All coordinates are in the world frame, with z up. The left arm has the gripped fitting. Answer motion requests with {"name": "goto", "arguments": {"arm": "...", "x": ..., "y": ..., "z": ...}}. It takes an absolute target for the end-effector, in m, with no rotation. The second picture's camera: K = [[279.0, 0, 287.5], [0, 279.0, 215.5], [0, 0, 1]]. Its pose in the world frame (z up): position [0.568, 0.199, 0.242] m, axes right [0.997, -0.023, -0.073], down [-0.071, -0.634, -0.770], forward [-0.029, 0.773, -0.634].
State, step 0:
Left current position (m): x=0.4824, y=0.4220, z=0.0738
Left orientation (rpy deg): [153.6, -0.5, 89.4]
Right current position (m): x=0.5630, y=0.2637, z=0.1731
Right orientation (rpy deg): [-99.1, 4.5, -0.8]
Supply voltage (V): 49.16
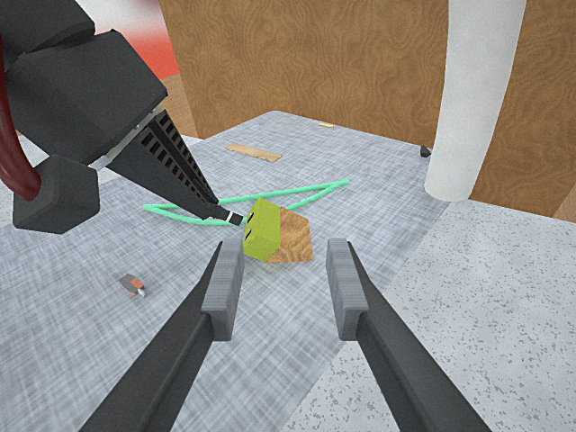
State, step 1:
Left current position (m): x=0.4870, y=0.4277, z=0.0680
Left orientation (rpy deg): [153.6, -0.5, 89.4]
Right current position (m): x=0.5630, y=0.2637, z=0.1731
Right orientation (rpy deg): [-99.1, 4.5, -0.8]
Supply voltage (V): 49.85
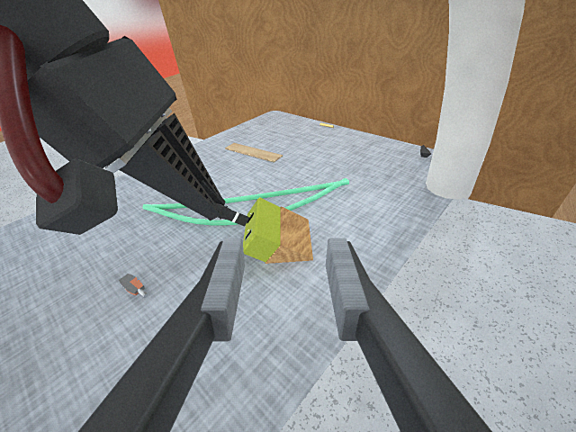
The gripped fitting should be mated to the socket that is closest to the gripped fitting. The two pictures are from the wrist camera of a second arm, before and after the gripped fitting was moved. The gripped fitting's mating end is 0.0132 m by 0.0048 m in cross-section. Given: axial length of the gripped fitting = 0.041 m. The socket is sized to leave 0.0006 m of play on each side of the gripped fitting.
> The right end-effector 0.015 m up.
{"name": "goto", "arguments": {"arm": "right", "x": 0.5630, "y": 0.2637, "z": 0.1881}}
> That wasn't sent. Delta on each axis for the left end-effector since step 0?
x=0.0046, y=0.0057, z=-0.0058
